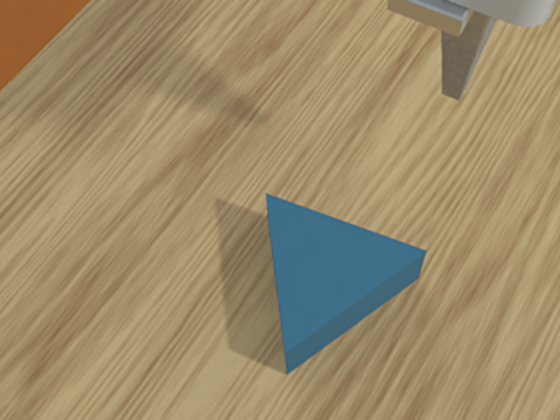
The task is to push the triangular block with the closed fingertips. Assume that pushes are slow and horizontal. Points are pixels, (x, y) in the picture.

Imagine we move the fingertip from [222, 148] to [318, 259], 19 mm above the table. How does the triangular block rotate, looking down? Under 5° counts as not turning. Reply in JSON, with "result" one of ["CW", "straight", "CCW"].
{"result": "straight"}
